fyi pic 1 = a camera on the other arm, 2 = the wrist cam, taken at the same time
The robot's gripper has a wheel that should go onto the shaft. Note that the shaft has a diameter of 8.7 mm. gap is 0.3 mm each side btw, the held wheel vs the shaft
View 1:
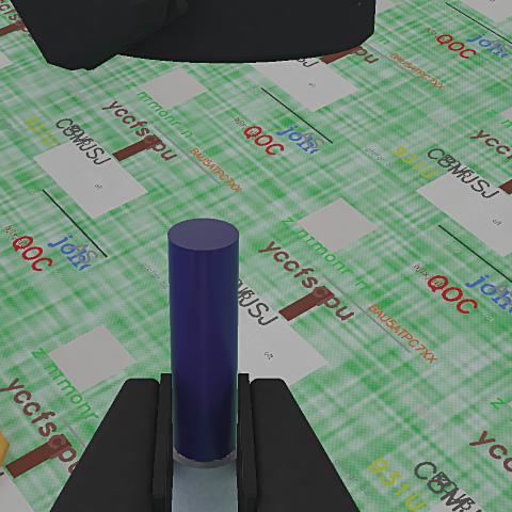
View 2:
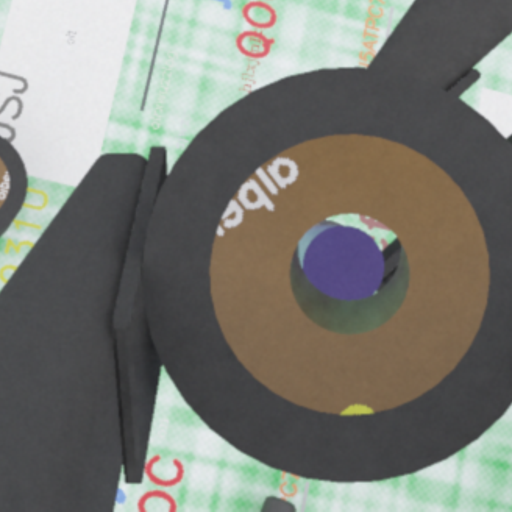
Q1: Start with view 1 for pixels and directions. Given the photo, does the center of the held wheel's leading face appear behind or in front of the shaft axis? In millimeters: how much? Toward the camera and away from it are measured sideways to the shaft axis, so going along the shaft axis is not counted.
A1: in front, 0.4 mm
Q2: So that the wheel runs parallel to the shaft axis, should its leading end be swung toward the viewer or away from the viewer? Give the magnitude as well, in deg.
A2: away, 7°
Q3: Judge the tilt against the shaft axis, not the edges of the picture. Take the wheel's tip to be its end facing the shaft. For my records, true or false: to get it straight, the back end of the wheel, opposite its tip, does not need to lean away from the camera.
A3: True
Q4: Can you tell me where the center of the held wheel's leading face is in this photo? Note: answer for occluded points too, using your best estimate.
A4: (225, 35)
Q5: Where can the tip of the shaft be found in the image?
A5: (203, 233)
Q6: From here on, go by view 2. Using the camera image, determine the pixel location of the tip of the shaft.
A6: (343, 266)
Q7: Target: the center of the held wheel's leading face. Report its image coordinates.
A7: (349, 248)
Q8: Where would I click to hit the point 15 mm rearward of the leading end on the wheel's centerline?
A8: (349, 265)
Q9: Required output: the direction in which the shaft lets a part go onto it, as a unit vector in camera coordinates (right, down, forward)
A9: [-0.08, 0.10, 0.99]
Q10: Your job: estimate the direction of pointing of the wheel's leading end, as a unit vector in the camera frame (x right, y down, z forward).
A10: [0.00, 0.02, 1.00]
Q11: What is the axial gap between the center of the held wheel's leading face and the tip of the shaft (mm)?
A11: 24.5 mm
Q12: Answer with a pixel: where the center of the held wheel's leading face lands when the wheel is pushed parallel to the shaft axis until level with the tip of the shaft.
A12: (329, 245)
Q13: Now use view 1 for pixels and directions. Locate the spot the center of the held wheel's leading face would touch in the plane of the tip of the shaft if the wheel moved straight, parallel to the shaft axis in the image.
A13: (224, 235)
